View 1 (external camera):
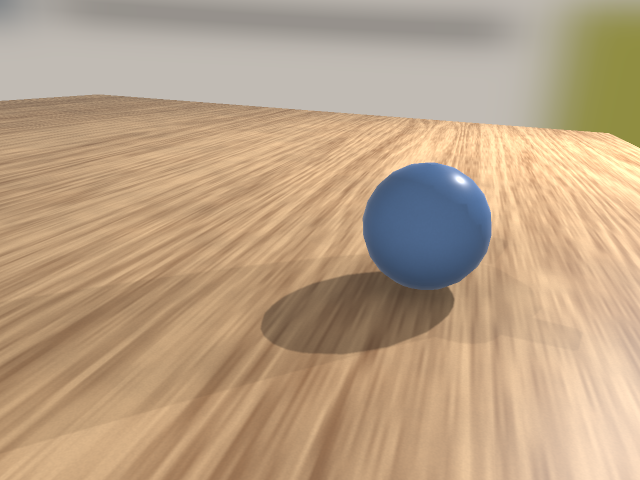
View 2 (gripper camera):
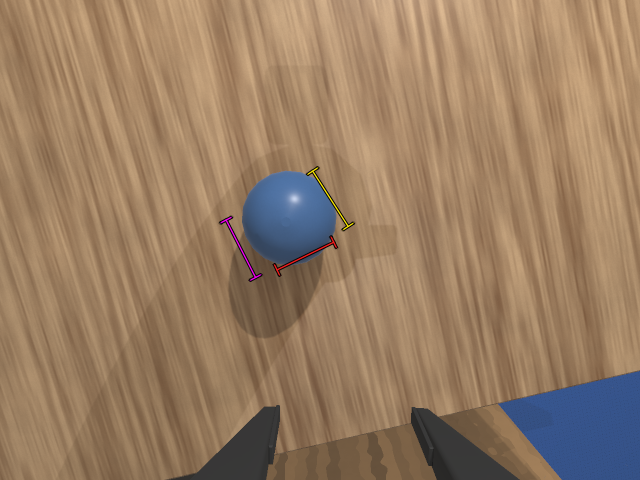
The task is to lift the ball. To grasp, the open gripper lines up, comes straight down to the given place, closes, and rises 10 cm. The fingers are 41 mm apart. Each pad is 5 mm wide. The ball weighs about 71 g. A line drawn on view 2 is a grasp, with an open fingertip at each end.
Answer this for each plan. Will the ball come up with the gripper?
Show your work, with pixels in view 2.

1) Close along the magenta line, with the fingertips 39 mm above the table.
Open fingertips: [226, 220] and [255, 277]
Way in: clear.
Between the pads: nothing. They close 4 mm to the side of it.
Answer: No.
